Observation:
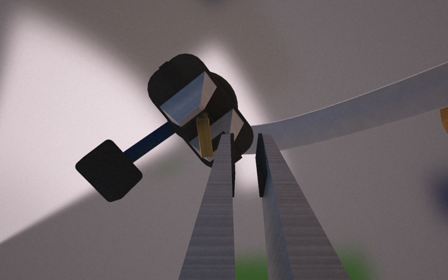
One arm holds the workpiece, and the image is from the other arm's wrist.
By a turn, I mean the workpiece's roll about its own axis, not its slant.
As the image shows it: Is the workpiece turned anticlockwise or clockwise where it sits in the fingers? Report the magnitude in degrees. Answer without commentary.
Clockwise, 31°

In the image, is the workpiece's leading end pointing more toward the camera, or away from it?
Toward
